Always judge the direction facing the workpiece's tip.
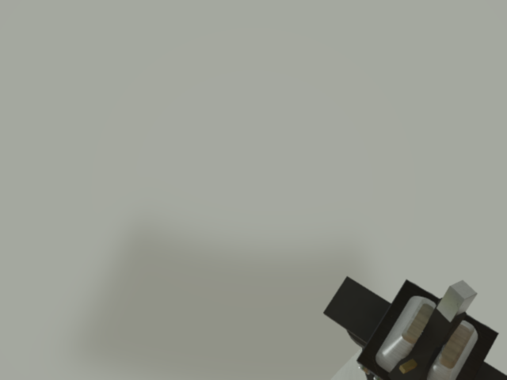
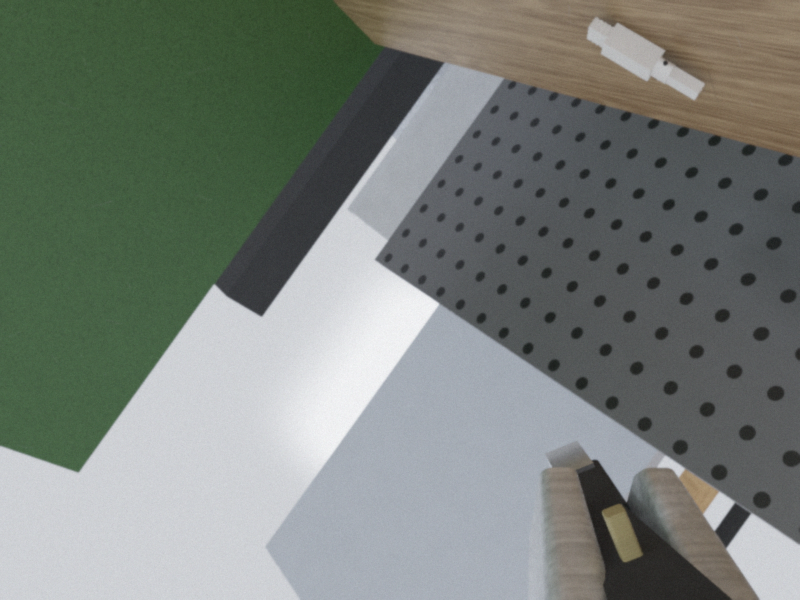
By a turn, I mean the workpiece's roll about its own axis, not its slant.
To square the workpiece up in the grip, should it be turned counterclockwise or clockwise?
counterclockwise
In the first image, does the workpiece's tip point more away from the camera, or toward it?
toward
